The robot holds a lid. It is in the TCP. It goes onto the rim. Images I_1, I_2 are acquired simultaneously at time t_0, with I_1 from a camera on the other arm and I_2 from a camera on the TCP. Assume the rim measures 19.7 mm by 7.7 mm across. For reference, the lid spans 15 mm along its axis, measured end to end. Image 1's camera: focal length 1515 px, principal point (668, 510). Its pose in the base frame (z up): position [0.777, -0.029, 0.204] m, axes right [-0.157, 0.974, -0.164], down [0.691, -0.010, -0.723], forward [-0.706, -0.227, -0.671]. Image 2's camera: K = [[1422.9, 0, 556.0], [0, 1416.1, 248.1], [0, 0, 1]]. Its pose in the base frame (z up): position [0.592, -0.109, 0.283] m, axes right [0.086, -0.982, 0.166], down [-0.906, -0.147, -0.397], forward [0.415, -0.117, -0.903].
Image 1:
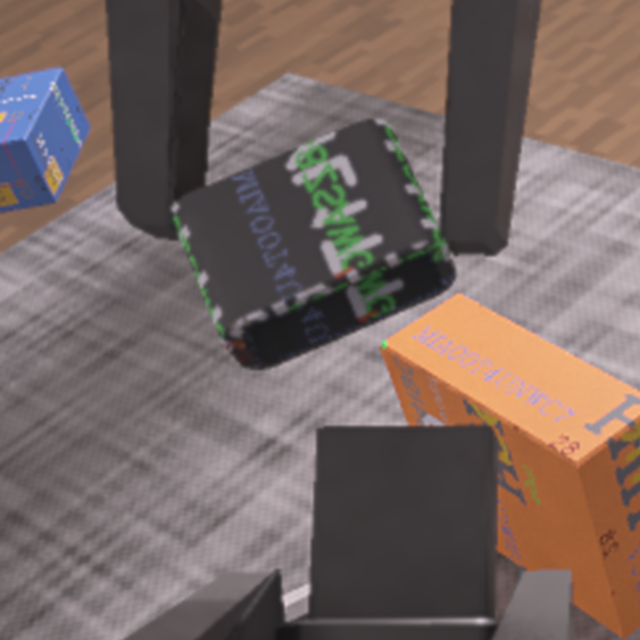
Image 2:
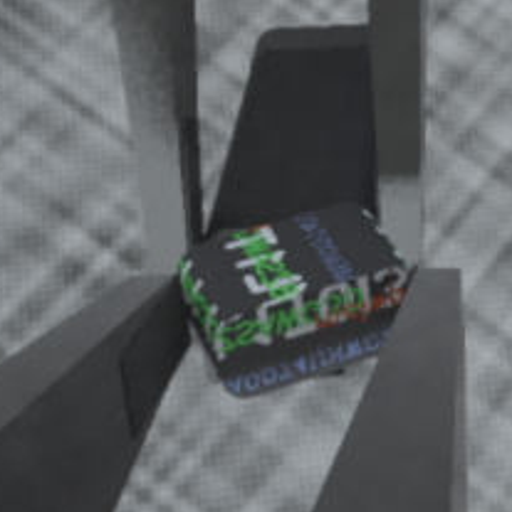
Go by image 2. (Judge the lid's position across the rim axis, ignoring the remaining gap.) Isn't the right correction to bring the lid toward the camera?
No

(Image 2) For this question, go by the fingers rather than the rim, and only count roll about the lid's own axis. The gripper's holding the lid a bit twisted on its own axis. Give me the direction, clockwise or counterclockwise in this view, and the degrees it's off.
Clockwise, 2°

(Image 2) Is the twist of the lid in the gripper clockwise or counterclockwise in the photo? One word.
clockwise
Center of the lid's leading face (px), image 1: (343, 309)
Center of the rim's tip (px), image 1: (409, 434)
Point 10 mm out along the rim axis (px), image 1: (412, 350)
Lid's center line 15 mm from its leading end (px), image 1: (291, 188)
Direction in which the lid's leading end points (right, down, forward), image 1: [0.42, 0.87, -0.27]
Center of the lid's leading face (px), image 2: (278, 262)
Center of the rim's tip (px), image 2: (278, 358)
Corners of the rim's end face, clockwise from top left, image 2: (199, 339), (349, 331), (355, 376), (208, 385)
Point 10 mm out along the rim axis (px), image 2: (270, 404)
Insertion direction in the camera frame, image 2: [-0.06, -0.53, 0.84]
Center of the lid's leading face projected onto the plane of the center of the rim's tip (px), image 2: (284, 229)
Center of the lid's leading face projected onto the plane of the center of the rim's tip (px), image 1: (340, 381)
